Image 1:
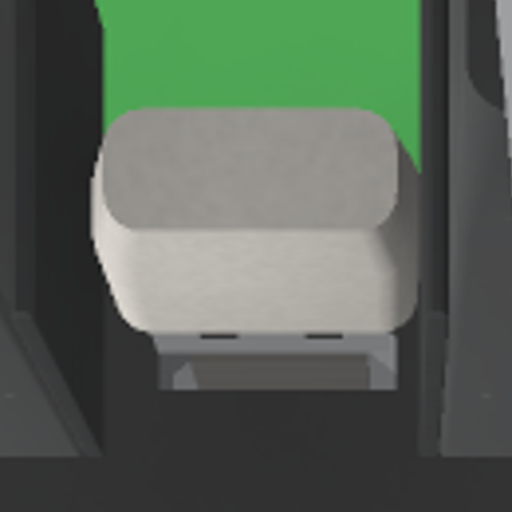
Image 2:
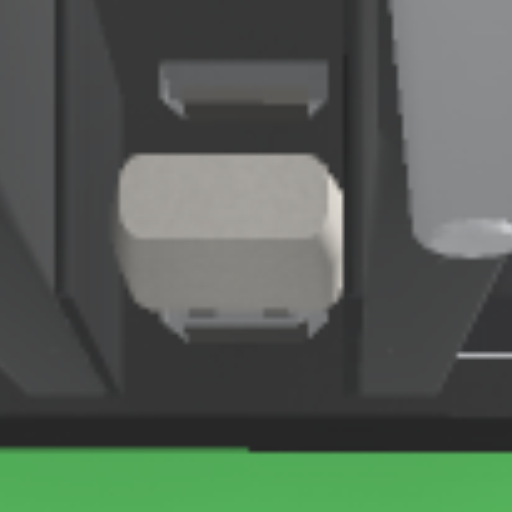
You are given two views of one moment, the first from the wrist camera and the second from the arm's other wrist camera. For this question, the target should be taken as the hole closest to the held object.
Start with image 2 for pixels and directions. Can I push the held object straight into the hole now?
Yes. It's lined up and straight, so push it straight in.
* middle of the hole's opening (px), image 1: (277, 348)
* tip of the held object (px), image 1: (274, 316)
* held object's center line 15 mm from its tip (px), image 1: (261, 240)
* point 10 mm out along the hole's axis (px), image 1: (268, 302)
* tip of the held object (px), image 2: (241, 299)
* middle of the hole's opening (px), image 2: (245, 313)
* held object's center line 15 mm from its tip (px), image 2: (232, 246)
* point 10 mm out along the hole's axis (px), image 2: (240, 281)
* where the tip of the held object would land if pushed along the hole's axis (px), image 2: (243, 317)
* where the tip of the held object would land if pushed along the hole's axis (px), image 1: (279, 342)
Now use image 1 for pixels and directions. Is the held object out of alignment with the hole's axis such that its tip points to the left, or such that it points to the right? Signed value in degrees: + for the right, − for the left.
-0.4
